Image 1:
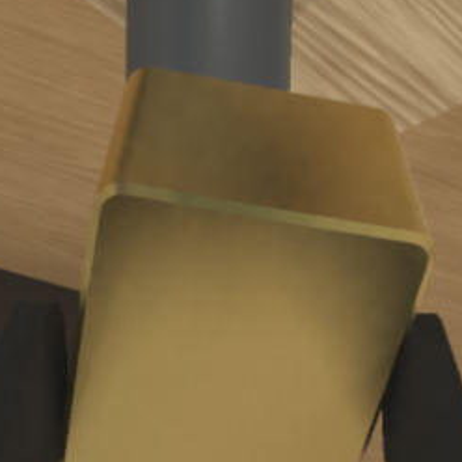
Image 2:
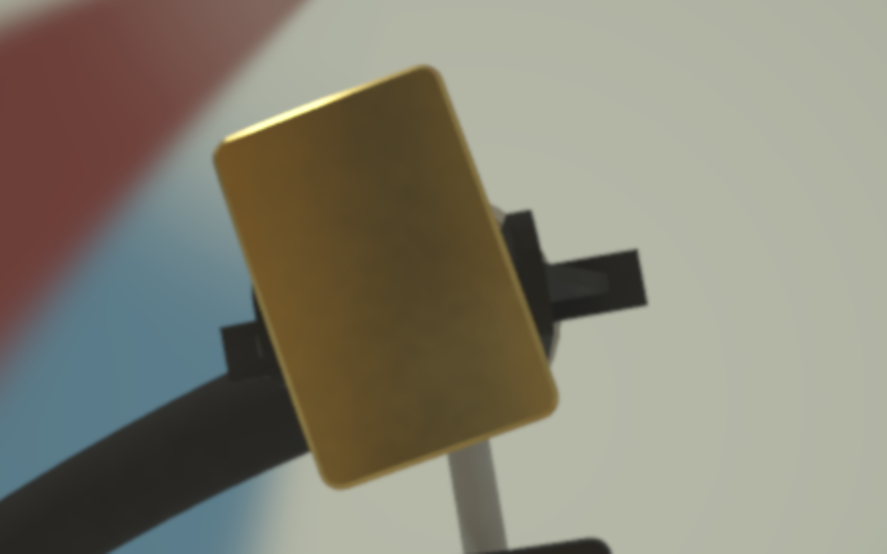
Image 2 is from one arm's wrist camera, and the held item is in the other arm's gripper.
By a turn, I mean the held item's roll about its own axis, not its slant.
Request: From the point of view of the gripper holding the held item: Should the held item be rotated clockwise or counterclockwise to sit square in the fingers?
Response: counterclockwise

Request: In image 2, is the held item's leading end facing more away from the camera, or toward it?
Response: toward
